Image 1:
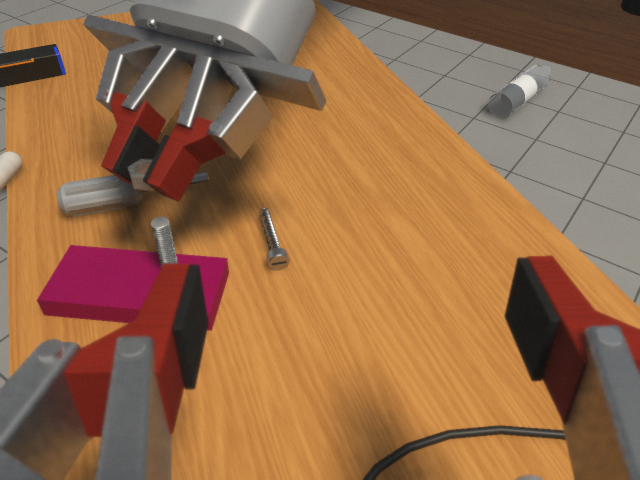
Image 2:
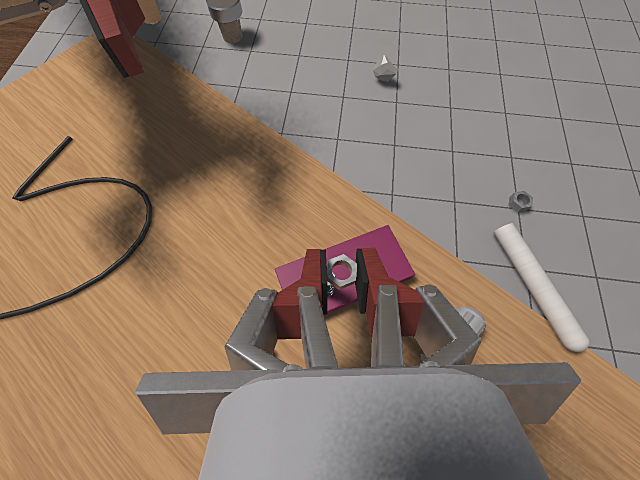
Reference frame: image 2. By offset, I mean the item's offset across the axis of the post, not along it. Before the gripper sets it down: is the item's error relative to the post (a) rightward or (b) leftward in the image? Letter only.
a
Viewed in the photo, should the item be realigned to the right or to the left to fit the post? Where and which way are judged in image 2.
Left
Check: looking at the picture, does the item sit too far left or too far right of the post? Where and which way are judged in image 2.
Too far right
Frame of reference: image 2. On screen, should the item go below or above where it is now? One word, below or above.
above
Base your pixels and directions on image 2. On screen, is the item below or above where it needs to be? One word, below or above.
below
